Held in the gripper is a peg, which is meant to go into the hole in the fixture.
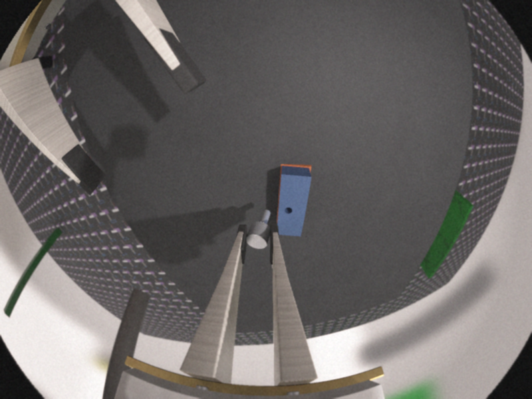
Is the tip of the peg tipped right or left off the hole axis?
right
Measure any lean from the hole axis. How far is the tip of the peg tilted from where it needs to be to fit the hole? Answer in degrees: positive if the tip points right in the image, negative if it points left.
+7°
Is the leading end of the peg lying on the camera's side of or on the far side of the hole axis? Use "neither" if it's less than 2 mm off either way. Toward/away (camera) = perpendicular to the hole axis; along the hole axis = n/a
neither
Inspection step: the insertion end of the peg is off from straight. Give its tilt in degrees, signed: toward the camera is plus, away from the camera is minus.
7°
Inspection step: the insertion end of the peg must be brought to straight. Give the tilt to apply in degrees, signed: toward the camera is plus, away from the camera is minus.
-7°
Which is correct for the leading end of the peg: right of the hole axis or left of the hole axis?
left
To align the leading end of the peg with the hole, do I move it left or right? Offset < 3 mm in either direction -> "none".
right
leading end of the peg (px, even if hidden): (266, 212)
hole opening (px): (288, 210)
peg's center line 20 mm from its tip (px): (261, 226)
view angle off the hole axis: 36°
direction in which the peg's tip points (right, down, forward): [0.24, -0.61, 0.75]
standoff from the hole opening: 7 mm
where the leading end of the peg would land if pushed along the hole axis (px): (267, 208)
